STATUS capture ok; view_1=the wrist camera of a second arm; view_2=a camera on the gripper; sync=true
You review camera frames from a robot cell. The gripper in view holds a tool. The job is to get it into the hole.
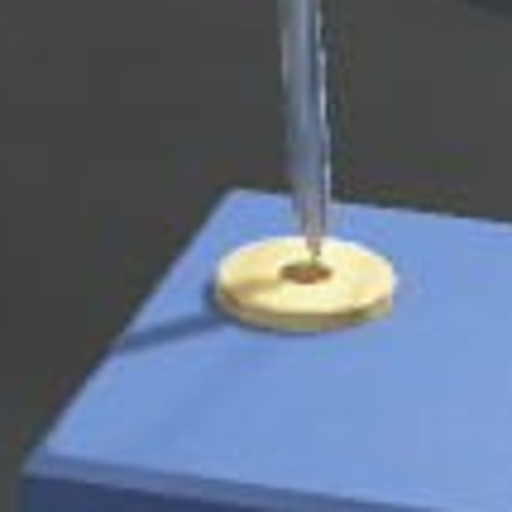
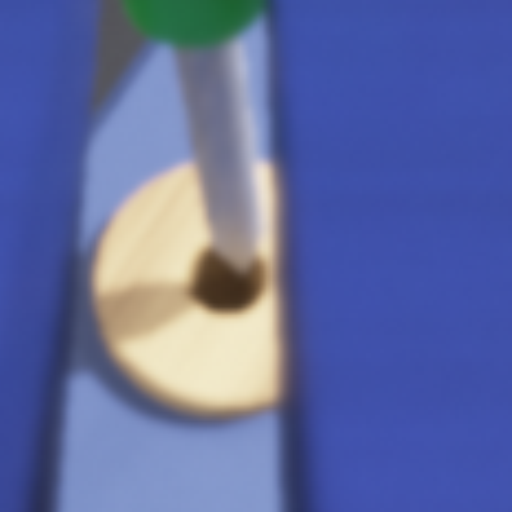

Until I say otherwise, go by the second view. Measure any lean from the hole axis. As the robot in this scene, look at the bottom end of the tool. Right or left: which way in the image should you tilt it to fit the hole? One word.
left
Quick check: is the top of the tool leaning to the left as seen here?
Yes.
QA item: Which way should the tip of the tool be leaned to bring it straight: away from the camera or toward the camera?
The tip should be leaned 2° away from the camera.
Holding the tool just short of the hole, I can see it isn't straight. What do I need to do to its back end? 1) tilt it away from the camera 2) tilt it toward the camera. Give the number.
2
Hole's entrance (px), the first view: (304, 271)
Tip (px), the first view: (315, 261)
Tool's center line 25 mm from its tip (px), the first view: (300, 33)
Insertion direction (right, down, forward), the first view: [-0.03, 0.88, 0.47]
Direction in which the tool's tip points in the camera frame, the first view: [0.06, 0.88, 0.46]
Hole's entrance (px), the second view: (226, 276)
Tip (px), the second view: (243, 269)
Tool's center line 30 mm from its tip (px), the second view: (204, 31)
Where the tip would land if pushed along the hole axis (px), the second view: (242, 276)
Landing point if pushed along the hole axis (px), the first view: (315, 270)
